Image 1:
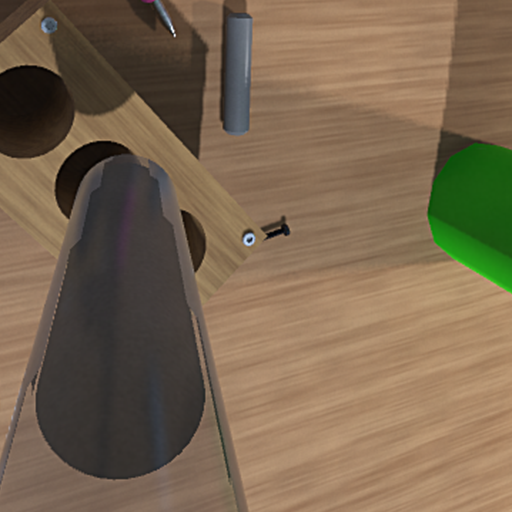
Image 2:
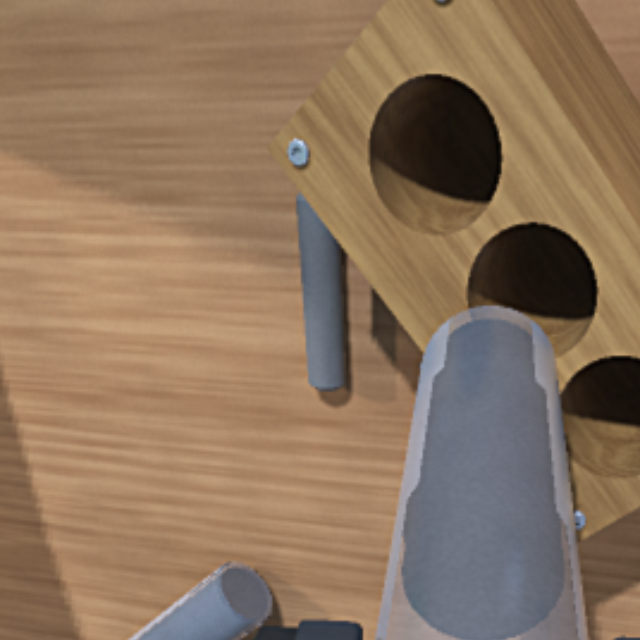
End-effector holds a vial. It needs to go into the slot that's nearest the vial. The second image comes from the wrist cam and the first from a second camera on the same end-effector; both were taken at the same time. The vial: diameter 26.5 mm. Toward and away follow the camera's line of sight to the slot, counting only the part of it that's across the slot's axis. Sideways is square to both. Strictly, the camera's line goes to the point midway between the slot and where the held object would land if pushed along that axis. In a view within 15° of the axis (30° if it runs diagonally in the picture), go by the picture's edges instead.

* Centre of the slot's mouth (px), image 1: [100, 184]
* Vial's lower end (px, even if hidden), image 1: [126, 202]
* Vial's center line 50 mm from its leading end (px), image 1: [123, 308]
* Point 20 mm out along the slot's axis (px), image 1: [114, 209]
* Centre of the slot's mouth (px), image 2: [530, 295]
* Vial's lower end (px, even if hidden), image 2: [488, 374]
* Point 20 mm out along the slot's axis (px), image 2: [508, 324]
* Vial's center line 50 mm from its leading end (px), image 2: [484, 499]
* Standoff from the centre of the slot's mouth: 31 mm
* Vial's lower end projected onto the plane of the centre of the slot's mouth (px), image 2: [524, 324]
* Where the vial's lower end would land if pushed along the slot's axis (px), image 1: [103, 165]
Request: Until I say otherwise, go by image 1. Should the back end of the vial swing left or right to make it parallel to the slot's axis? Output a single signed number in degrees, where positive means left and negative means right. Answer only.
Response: -12
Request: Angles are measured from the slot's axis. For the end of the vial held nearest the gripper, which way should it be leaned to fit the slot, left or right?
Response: right
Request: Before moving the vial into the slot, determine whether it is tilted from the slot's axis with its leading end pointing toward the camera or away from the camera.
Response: Away
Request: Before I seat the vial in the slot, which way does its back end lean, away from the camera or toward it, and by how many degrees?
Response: Toward the camera, by 8 degrees.
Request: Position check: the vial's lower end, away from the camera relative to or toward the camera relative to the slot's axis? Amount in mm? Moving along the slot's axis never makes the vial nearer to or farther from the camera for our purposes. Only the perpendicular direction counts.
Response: Toward, 5 mm
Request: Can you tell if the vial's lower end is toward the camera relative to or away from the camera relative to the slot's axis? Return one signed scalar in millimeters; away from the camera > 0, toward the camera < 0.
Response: -5
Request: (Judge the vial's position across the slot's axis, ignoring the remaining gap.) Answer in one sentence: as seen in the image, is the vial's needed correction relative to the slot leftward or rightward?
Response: Its needed correction is leftward.
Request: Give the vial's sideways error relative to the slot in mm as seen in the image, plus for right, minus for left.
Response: +4 mm
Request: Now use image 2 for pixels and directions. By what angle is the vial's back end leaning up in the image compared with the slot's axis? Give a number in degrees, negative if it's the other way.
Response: -1
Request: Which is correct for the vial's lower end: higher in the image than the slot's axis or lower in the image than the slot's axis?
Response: Lower
